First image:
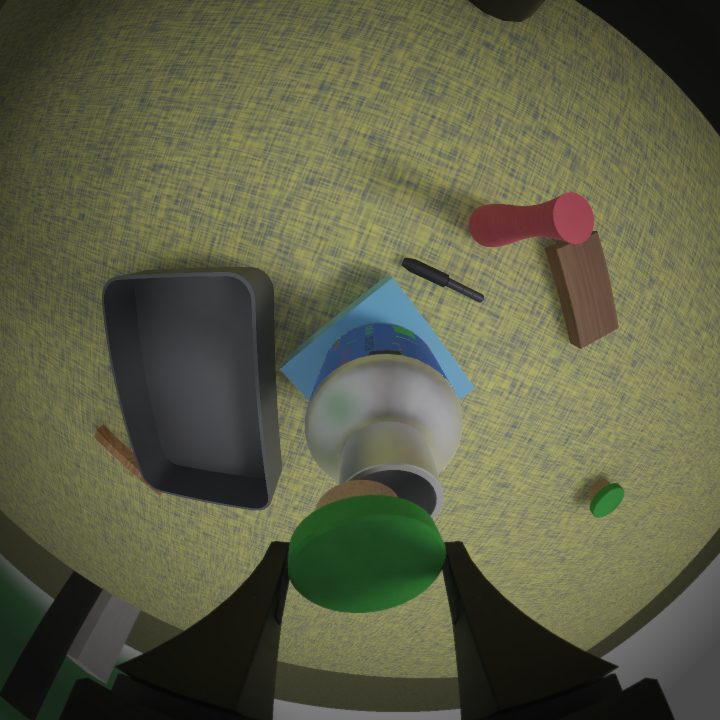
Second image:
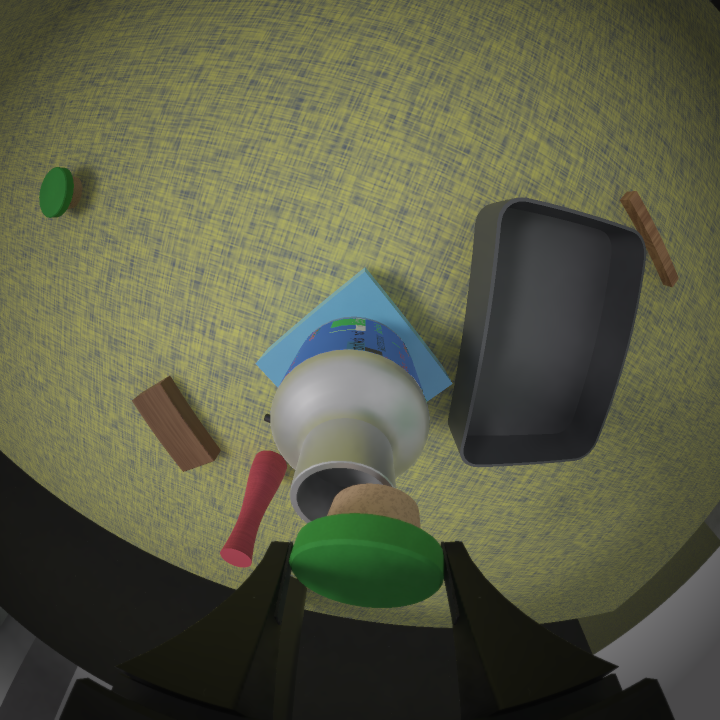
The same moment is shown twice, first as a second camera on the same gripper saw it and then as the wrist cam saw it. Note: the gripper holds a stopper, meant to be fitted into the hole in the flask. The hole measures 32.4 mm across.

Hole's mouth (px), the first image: [390, 505]
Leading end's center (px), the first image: [358, 514]
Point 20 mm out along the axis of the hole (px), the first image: [394, 549]
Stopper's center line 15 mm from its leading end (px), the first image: [364, 545]
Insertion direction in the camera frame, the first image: [0.00, -0.32, 0.95]
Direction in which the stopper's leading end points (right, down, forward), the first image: [-0.13, -0.23, 0.97]
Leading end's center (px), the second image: [375, 512]
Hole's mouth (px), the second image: [343, 502]
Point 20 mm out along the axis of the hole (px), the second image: [339, 548]
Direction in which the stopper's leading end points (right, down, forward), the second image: [0.13, -0.42, 0.90]
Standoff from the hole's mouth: 4.4 mm
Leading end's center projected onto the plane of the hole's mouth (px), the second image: [375, 503]
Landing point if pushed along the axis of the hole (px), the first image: [358, 505]
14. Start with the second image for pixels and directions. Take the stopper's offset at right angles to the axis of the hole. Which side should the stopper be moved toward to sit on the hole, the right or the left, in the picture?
left
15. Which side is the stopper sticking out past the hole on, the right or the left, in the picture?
right
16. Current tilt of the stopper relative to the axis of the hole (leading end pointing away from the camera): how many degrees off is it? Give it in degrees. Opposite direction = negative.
-5
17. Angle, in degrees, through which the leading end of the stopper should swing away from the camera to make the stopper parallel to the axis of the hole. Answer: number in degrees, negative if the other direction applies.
+5
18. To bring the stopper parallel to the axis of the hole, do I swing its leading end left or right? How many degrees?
7° left
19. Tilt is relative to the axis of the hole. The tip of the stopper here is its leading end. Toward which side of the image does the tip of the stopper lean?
Right
